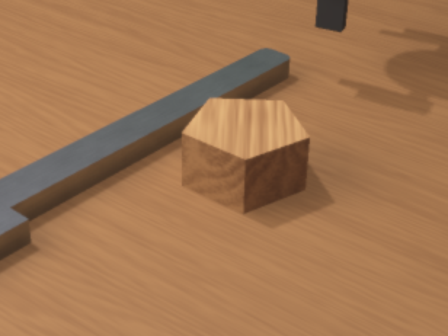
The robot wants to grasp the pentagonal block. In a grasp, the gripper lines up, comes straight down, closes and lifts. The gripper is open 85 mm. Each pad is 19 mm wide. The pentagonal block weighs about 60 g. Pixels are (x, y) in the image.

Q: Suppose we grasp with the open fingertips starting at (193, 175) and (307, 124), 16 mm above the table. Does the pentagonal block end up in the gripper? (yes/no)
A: yes
